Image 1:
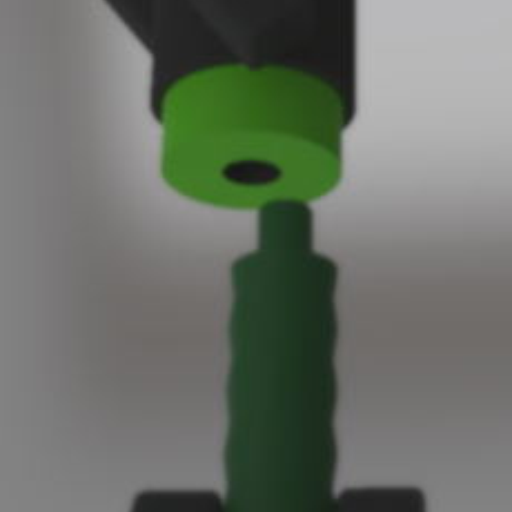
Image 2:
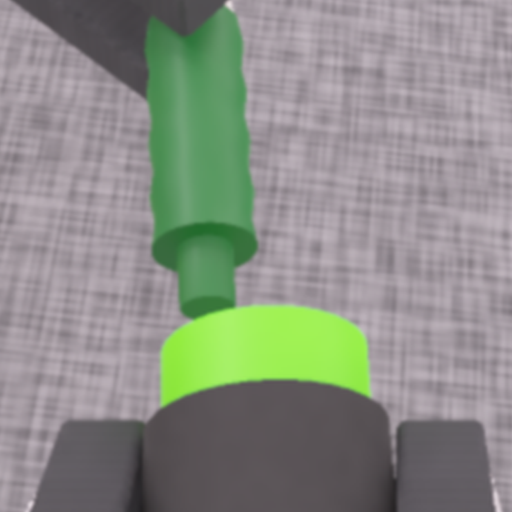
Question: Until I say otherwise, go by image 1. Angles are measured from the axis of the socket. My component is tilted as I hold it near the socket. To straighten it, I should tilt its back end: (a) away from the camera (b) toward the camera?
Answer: a

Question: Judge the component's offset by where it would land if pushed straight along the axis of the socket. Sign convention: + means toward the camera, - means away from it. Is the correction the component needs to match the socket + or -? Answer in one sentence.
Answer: The correction is -.

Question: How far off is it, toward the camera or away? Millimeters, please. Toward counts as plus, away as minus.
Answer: +5.3 mm

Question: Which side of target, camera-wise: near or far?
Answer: Near.

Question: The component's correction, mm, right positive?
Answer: -3.4 mm
